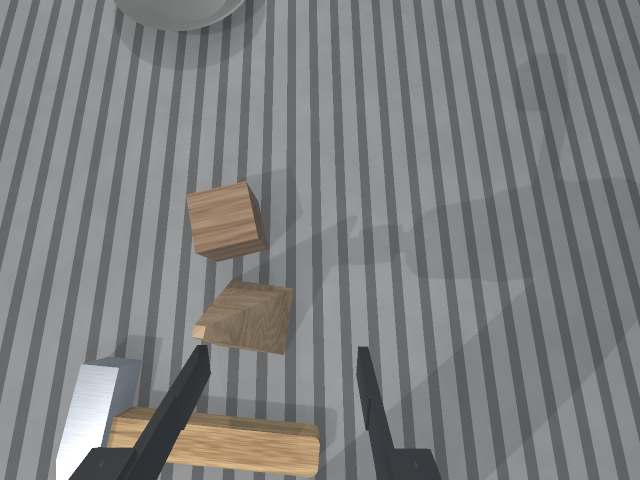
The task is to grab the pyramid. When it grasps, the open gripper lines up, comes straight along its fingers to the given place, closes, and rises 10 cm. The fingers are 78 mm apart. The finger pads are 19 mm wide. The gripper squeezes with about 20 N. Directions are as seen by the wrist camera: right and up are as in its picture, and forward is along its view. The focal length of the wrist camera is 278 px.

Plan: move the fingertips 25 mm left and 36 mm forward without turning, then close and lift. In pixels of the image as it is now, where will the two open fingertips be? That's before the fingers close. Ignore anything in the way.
(193, 335) and (312, 336)

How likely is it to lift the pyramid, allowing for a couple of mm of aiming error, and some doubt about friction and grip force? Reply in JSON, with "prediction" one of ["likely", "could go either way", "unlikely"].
{"prediction": "likely"}
